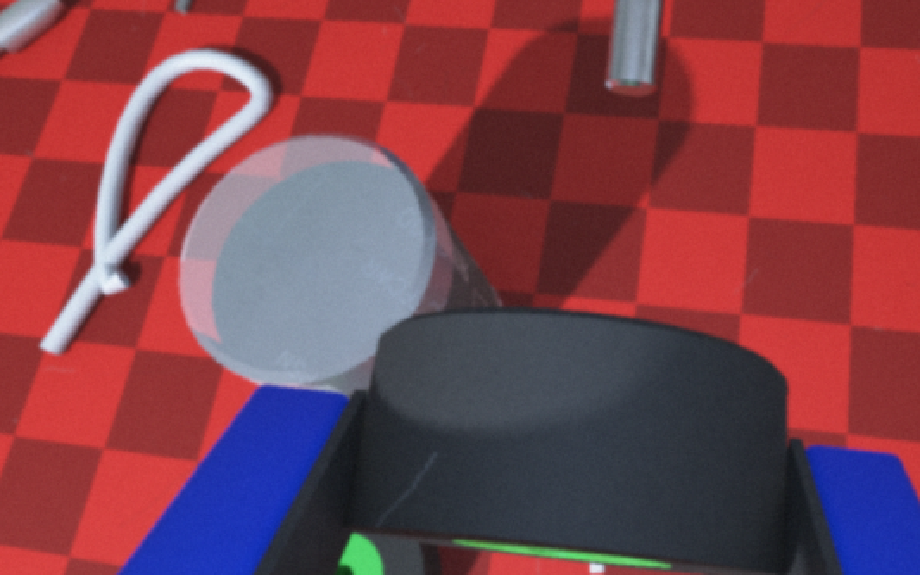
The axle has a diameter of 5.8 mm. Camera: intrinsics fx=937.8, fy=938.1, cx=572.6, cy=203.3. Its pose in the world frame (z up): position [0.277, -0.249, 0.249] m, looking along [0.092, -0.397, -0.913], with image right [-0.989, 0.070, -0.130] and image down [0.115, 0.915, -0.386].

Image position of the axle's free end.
(630, 90)
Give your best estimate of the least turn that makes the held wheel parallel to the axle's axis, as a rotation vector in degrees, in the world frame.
[-16, 3, -2]
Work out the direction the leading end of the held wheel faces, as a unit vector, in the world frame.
[-0.18, -0.98, 0.00]
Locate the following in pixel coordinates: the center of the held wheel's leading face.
(581, 364)
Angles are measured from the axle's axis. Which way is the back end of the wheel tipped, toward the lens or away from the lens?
Toward the lens
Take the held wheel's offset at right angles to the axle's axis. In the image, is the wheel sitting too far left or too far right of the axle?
Left
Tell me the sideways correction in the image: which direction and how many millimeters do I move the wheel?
Right, 2.3 mm
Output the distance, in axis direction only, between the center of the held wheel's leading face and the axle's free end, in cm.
3.05 cm
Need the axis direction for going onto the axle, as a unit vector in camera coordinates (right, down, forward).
[0.10, -0.99, 0.10]
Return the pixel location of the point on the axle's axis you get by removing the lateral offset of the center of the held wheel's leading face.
(604, 359)
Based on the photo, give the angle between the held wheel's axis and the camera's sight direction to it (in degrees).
77°
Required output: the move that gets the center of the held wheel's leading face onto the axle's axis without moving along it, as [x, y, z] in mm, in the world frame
[-1.4, -2.9, -10.8]
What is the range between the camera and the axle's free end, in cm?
10.8 cm
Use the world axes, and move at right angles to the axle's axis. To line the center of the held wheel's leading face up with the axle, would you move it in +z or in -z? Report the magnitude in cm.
-z, 1.08 cm
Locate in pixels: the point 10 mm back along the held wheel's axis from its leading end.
(571, 467)
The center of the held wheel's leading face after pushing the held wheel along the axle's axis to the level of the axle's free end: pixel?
(612, 64)
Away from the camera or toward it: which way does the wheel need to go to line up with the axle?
away
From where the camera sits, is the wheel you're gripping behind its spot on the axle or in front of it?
In front
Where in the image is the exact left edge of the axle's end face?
(609, 88)
